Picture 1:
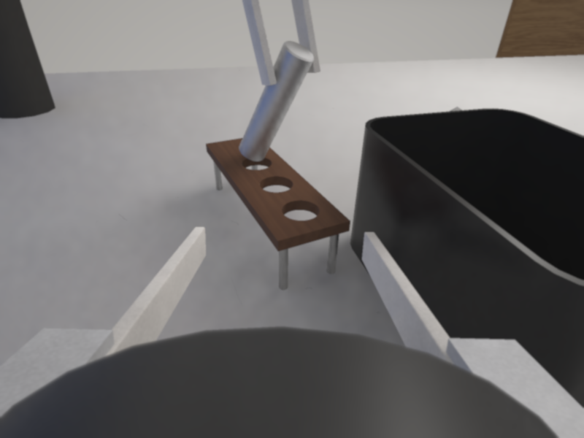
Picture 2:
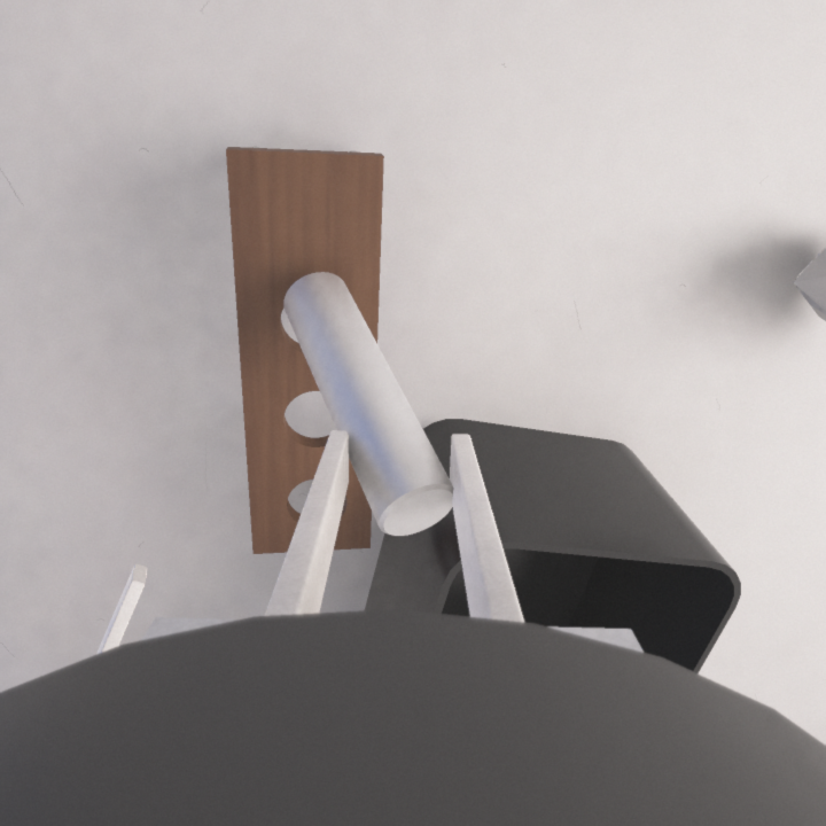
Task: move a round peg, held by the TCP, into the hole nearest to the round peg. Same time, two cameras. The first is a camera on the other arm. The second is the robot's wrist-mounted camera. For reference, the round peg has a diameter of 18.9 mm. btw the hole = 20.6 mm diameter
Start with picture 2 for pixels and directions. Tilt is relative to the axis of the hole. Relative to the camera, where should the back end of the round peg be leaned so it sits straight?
Toward the camera
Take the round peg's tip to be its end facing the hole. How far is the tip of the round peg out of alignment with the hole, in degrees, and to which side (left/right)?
15 degrees, left
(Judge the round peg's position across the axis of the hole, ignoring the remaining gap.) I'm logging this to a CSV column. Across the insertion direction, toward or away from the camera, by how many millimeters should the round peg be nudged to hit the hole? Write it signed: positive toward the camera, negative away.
-9.4
